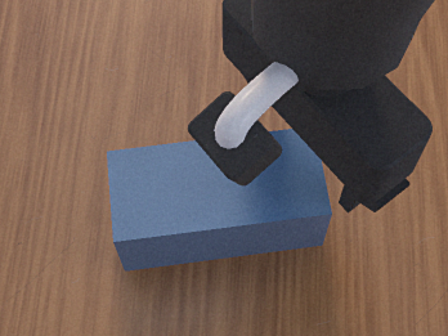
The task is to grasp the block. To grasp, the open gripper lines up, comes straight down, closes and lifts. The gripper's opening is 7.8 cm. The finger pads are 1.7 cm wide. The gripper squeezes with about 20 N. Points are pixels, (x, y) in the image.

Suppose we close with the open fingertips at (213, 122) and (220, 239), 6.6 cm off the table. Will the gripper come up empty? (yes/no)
yes
